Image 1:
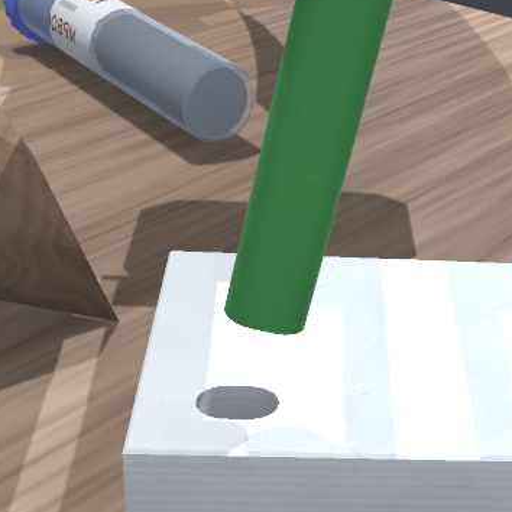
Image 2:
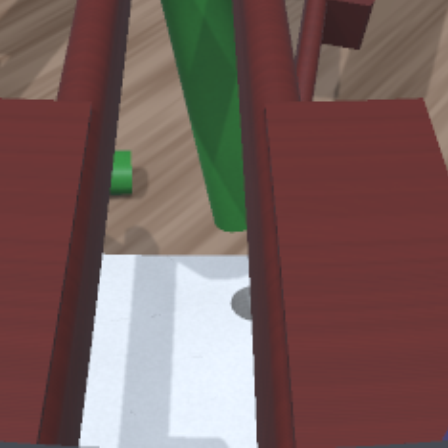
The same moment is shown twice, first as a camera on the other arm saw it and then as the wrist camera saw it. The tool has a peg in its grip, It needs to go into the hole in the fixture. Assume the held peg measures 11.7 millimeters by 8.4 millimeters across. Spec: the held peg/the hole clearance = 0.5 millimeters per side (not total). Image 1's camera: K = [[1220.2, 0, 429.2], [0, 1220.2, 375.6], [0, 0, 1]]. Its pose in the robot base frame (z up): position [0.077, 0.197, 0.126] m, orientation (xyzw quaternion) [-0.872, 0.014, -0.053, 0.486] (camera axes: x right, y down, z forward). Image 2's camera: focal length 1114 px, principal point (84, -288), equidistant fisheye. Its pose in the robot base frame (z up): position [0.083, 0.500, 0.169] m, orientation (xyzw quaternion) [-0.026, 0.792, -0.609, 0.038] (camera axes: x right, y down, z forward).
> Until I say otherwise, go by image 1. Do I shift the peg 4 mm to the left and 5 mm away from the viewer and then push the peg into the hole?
Not yet. Swing the peg's rear end 11.7 deg to the left, pivoting on its tip. Then make that move, and push it straight in.

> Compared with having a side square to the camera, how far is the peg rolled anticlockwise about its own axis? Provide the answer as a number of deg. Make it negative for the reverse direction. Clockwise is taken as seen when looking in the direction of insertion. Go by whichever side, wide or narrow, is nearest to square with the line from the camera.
4.6

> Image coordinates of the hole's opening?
(237, 402)

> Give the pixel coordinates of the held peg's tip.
(264, 317)

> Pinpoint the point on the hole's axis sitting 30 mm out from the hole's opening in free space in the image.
(236, 222)

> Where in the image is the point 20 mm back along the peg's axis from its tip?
(296, 190)

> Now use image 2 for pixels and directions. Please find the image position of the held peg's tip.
(247, 214)

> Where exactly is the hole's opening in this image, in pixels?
(266, 303)

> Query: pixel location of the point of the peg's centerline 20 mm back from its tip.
(227, 125)

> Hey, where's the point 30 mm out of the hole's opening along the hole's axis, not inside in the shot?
(277, 175)

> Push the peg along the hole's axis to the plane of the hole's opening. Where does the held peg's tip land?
(242, 285)

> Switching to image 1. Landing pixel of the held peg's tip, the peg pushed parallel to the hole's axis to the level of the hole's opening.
(263, 419)

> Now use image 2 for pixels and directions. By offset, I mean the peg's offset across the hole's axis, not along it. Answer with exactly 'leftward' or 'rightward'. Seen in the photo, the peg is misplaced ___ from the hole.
leftward

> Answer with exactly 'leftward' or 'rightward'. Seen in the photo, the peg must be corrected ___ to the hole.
rightward
